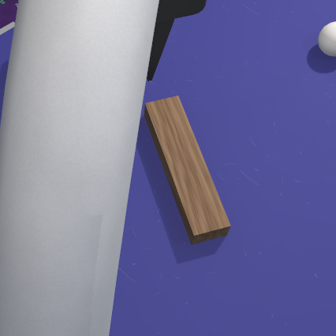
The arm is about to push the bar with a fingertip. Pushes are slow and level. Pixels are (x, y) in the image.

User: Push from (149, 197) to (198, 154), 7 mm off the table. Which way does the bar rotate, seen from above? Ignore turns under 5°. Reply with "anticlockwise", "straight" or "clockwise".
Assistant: straight
